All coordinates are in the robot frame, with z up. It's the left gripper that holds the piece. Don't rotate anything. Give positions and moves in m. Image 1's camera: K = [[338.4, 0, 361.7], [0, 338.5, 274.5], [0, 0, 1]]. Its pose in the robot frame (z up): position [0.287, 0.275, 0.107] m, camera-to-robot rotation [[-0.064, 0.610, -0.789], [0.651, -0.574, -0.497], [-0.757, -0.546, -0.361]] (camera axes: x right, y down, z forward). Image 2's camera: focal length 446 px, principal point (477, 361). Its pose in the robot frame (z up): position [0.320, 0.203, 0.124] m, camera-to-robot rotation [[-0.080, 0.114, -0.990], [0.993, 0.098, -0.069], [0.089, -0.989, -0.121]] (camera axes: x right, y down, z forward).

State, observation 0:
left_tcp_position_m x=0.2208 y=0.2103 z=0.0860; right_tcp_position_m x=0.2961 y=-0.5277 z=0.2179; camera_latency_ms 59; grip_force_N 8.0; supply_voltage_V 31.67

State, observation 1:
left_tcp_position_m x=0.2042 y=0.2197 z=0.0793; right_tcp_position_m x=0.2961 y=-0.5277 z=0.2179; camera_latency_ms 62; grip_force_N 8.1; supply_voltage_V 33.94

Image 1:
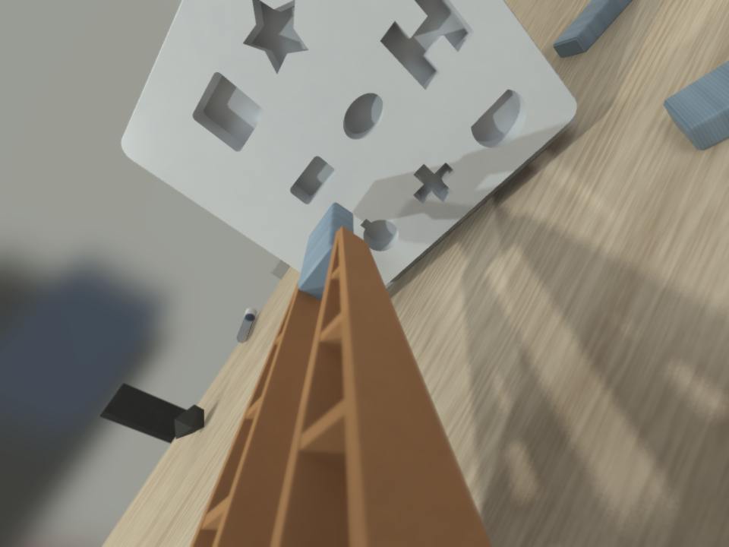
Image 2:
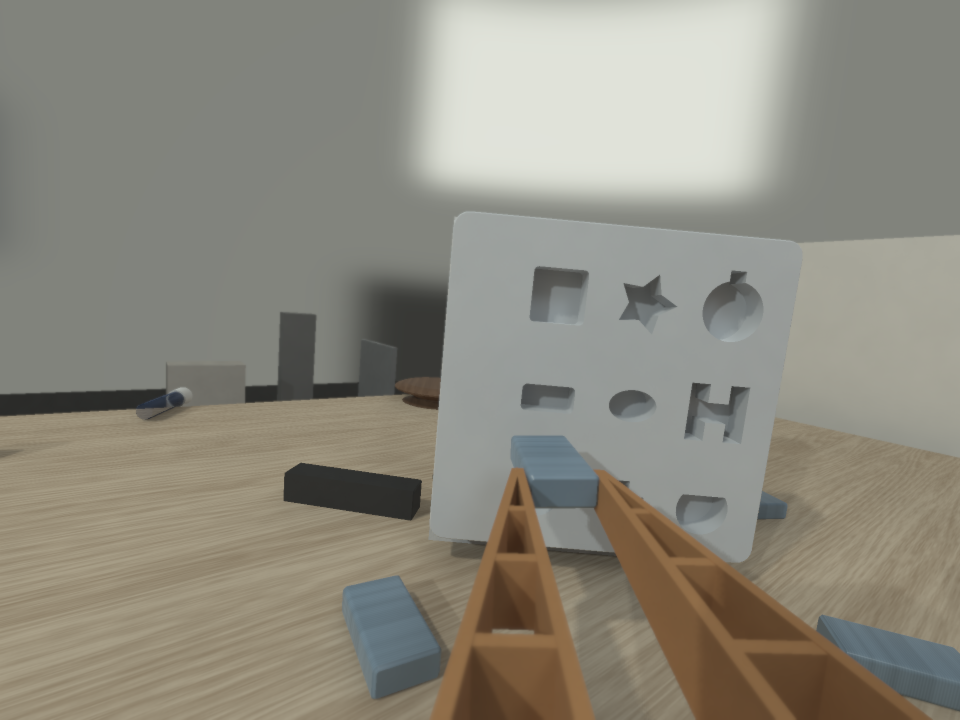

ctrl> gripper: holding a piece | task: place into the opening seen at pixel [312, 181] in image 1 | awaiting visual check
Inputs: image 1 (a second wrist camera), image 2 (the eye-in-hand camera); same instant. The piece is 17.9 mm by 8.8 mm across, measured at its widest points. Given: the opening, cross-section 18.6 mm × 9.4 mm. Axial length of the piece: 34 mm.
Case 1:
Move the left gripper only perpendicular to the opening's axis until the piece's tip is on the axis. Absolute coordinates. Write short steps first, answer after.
Now at x=0.2042 y=0.2197 z=0.0793
Move by x=-0.0003 y=0.0039 z=0.0137
x: 0.2042 - 0.0003 = 0.2039
y: 0.2197 + 0.0039 = 0.2236
z: 0.0793 + 0.0137 = 0.0930
Final answer: x=0.2039 y=0.2236 z=0.0930
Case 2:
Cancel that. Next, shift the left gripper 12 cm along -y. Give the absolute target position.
x=0.2042 y=0.0997 z=0.0793
